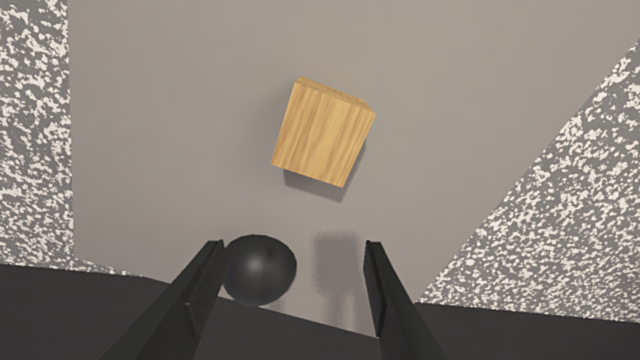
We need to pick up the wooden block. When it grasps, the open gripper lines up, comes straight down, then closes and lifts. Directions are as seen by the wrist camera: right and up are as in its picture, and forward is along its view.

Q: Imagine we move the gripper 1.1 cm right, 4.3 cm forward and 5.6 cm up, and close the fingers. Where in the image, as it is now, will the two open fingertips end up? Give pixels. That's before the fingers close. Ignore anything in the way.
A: (270, 138) and (369, 139)

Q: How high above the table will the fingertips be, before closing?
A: 4.0 cm

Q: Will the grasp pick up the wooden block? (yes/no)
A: yes

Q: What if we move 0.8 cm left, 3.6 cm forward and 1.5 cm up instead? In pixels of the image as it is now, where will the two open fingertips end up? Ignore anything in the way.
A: (235, 209) and (338, 209)

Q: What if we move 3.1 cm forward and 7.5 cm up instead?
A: (247, 101) and (354, 102)
